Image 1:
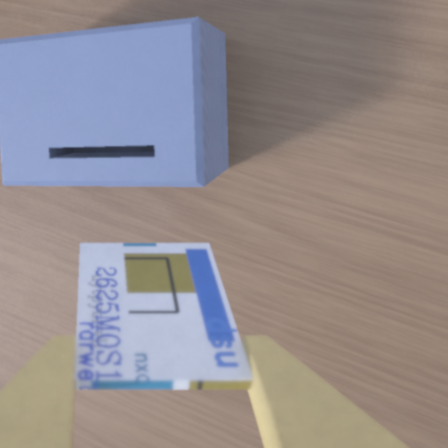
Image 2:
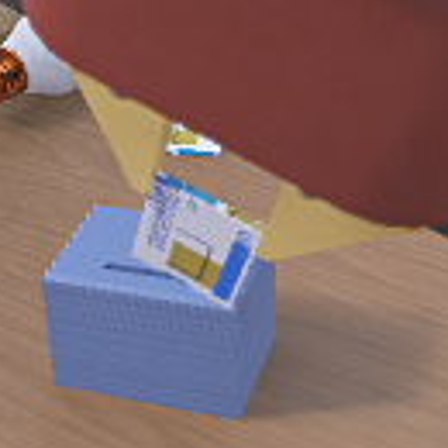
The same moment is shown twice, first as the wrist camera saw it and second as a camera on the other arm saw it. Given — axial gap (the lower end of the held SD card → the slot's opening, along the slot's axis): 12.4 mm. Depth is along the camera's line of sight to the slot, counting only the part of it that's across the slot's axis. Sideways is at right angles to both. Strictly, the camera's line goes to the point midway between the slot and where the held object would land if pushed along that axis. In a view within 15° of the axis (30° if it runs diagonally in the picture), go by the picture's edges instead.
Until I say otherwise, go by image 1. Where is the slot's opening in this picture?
x=99, y=152

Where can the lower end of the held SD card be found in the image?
x=144, y=246

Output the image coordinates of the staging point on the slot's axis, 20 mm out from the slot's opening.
x=58, y=162

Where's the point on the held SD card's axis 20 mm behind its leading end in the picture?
x=154, y=322

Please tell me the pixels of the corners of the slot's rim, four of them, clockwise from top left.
x=48, y=147, x=154, y=145, x=154, y=157, x=49, y=158

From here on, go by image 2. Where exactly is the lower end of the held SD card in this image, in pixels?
x=181, y=278

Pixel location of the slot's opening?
x=154, y=273

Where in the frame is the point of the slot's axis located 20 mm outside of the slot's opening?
x=149, y=199

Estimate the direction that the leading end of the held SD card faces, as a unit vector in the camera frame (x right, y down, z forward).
[-0.14, 0.56, 0.82]

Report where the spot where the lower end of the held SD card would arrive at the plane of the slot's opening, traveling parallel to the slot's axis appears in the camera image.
x=184, y=325

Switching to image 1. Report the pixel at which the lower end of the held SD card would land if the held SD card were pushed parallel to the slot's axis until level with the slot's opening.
x=162, y=231

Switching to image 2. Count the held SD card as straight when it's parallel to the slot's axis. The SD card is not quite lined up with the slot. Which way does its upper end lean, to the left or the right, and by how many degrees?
To the right, 11°

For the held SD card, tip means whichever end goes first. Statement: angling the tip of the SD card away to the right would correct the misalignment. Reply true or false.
true

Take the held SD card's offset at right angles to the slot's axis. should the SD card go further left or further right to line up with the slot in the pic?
further left

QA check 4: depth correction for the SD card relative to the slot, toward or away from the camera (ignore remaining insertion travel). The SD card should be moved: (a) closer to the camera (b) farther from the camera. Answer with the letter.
b

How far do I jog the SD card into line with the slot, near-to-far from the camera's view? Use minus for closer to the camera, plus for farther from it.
+20.5 mm

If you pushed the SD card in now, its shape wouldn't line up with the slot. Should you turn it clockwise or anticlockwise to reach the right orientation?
Turn it anticlockwise.

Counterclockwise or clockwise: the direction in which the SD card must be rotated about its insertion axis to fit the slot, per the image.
counterclockwise

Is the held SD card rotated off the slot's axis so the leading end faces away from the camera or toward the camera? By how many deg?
away, 27 deg

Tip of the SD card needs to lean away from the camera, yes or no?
No
